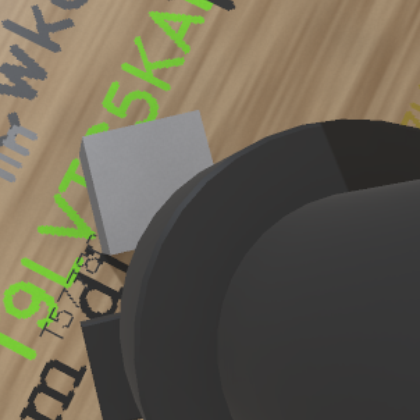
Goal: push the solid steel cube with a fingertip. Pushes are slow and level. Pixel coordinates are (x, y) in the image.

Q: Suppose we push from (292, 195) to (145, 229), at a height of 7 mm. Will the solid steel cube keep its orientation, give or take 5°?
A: No
